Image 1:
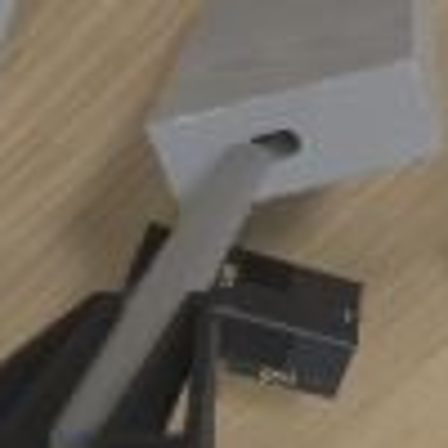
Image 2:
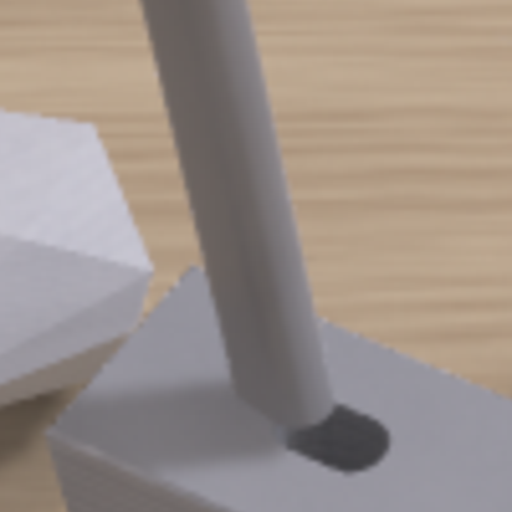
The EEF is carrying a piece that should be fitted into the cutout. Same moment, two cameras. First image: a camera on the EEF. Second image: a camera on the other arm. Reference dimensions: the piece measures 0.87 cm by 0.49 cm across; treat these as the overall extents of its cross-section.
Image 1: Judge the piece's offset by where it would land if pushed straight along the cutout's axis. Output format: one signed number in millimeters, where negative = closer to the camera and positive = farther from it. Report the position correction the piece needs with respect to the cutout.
-2
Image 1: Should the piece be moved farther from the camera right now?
No
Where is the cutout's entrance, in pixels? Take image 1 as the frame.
(273, 146)
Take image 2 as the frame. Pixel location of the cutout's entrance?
(331, 434)
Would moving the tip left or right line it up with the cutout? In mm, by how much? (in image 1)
Right, 4 mm
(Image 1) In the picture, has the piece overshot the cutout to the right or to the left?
It has overshot to the left.
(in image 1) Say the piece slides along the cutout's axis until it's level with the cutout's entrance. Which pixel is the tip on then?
(249, 151)
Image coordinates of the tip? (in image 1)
(248, 155)
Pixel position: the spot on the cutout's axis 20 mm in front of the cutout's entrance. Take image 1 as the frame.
(258, 211)
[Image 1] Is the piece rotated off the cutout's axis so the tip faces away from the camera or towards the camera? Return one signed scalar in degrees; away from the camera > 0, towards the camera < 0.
1
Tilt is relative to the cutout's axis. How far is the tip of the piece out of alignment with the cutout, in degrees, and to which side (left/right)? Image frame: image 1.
7 degrees, right
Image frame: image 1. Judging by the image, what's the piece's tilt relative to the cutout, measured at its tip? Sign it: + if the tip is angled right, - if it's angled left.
7°
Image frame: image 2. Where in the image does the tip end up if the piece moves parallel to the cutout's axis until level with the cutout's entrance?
(288, 412)
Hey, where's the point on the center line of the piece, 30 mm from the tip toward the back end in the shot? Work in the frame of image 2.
(211, 77)
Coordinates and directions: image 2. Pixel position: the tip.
(285, 399)
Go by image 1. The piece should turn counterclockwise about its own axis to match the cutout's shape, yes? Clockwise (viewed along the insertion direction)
Yes
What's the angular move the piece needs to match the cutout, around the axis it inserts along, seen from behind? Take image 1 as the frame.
13 degrees counterclockwise
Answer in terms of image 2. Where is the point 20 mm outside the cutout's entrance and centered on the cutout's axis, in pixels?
(294, 250)
